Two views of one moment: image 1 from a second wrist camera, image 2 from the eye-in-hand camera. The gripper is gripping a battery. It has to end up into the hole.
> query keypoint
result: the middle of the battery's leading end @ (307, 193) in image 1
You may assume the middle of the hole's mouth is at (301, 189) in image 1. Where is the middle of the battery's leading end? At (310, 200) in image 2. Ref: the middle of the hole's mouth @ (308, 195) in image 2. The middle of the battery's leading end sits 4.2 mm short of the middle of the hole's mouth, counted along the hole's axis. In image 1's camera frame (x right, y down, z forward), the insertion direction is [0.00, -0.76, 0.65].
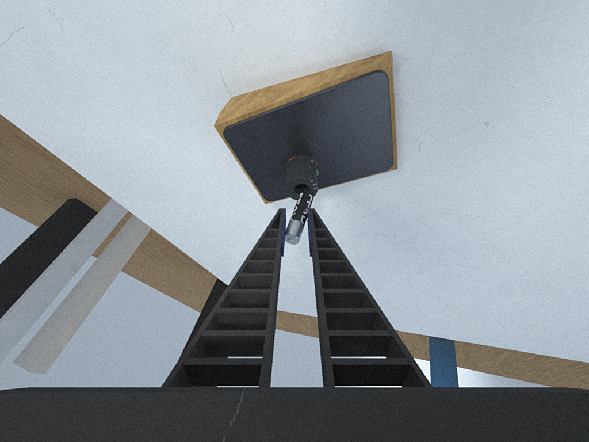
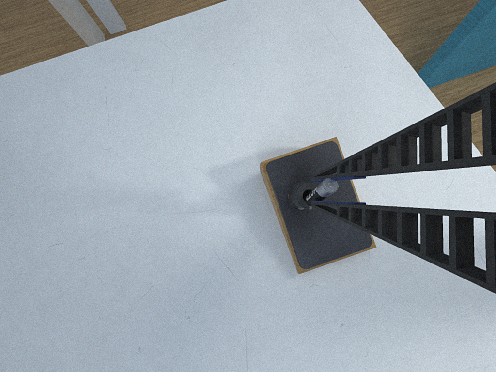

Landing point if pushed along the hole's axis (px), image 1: (307, 189)
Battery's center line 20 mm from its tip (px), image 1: (300, 212)
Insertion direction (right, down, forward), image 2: [0.00, 0.04, 1.00]
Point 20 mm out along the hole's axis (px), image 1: (302, 209)
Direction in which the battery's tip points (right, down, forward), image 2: [-0.01, 0.30, 0.95]
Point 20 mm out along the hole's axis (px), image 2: (316, 195)
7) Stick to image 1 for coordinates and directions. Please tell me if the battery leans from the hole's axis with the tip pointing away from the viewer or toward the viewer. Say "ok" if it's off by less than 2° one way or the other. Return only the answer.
ok
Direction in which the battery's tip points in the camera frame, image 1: [0.26, -0.73, 0.63]
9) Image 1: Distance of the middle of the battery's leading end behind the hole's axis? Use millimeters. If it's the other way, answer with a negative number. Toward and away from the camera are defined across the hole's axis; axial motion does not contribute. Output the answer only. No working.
-0.1
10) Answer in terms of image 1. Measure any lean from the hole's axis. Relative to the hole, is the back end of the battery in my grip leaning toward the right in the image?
No
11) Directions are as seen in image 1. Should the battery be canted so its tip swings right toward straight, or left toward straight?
Left
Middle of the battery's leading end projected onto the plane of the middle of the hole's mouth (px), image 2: (309, 200)
